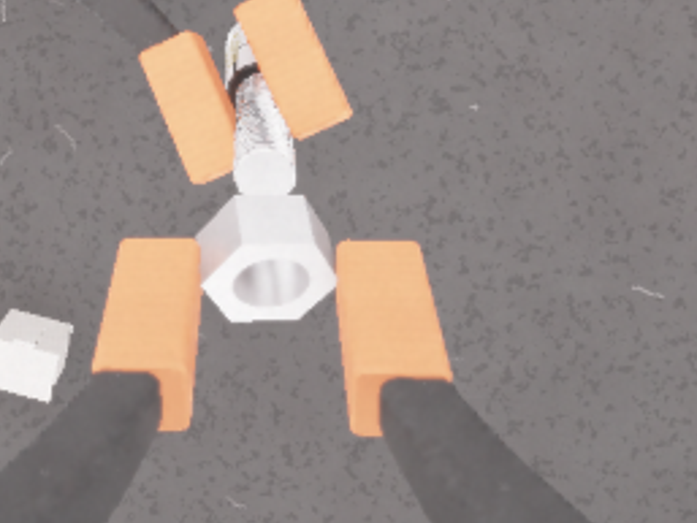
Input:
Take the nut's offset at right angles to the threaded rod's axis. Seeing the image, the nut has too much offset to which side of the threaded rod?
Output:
The left
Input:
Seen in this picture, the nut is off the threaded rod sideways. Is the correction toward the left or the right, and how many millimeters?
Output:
Toward the right, 0.7 mm
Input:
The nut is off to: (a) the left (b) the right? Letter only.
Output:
a
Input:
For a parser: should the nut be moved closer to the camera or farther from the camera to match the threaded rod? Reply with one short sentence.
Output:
It should be moved farther from the camera.
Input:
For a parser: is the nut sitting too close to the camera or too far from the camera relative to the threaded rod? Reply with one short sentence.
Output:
It is too close to the camera.
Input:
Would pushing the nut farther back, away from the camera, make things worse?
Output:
No
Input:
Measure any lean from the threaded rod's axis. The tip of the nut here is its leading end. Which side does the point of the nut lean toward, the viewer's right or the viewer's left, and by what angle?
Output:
The viewer's left, 6°
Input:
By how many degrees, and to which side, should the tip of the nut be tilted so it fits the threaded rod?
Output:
6° to the right
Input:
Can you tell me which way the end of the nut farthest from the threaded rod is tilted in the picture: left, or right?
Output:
Right
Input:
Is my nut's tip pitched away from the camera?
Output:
No.
